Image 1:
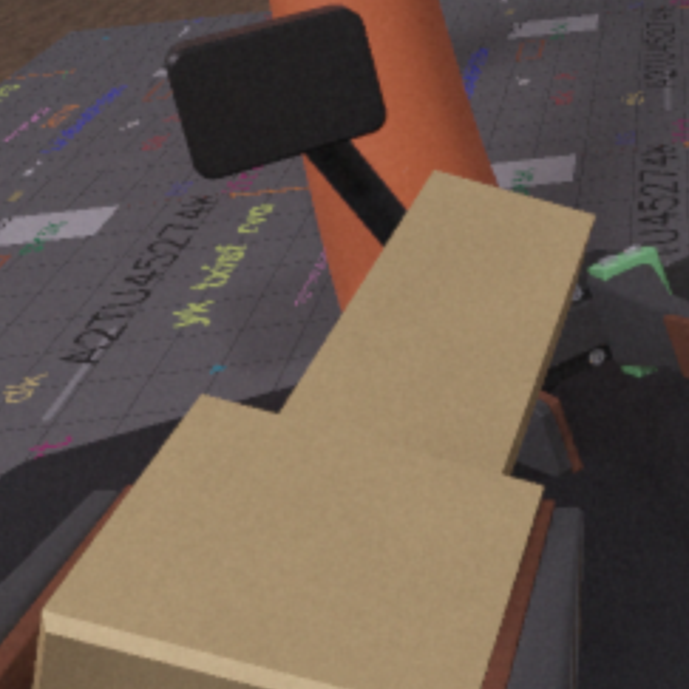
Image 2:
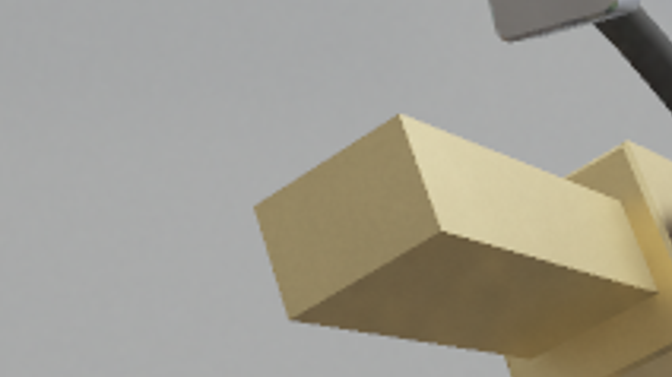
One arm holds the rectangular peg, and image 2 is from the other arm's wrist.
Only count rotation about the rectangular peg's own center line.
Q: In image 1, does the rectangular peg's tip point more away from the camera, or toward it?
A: away
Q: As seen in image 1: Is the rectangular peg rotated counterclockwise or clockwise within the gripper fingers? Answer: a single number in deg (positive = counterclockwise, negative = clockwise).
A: -13
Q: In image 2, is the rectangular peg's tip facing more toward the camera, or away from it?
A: toward
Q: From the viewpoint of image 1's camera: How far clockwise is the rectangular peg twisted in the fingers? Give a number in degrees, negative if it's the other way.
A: 13
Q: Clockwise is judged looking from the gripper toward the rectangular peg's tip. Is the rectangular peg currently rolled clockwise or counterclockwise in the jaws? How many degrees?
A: clockwise, 13°
